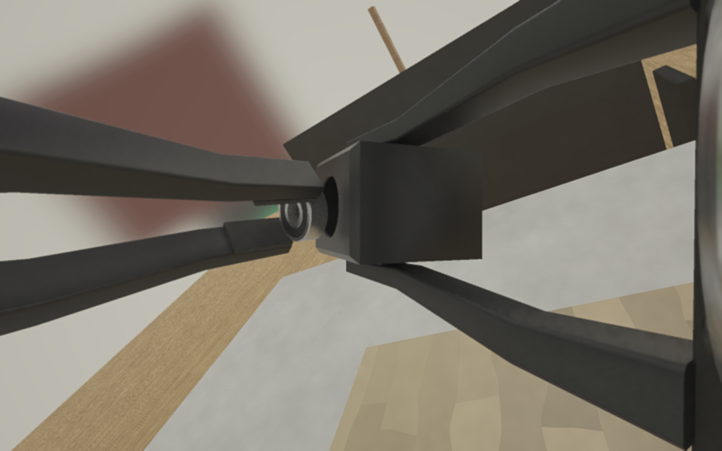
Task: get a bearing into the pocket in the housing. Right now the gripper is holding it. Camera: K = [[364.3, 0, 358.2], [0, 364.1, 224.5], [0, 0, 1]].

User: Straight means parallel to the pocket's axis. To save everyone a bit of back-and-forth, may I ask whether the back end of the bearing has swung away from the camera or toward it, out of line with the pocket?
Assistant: Toward
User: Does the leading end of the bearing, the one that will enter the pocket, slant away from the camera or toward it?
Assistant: away
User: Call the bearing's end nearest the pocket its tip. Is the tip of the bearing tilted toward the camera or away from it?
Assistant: away
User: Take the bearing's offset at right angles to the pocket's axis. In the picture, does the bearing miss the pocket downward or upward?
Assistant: It misses downward in the picture.
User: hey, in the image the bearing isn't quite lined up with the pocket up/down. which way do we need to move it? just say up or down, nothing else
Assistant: up
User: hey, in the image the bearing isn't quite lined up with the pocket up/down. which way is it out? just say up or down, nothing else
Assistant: down
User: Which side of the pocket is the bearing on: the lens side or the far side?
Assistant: the far side
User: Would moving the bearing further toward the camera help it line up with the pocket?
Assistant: Yes
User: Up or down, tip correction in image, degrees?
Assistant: Down 5°
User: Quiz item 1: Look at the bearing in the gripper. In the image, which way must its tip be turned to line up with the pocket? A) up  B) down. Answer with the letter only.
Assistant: B
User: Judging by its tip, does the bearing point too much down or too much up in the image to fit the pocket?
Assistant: up
